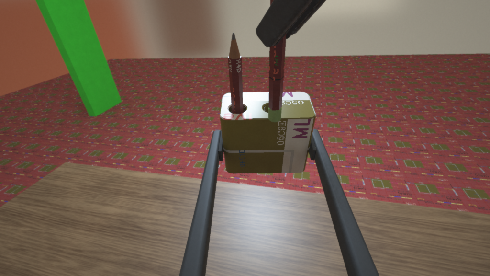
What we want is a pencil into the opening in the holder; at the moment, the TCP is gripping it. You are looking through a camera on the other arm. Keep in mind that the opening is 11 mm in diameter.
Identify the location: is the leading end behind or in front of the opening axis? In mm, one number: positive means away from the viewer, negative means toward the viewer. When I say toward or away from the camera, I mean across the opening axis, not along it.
-13
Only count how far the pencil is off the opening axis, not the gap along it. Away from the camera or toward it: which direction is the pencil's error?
Toward the camera.
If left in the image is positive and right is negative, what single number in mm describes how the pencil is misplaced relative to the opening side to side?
-2 mm
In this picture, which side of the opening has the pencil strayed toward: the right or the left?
It has strayed toward the right.
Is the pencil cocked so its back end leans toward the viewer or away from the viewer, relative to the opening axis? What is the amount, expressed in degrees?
Toward, 2°
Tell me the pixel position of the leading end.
(274,119)
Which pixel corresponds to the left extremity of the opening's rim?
(262,107)
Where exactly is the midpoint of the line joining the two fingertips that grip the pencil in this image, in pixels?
(275,33)
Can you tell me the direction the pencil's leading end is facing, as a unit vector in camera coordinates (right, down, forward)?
[0.05, 0.74, 0.67]
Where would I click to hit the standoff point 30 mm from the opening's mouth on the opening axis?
(274,58)
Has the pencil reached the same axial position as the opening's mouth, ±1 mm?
Yes
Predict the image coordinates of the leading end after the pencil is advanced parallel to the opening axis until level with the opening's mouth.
(274,119)
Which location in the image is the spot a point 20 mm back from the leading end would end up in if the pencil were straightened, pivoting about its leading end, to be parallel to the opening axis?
(276,87)
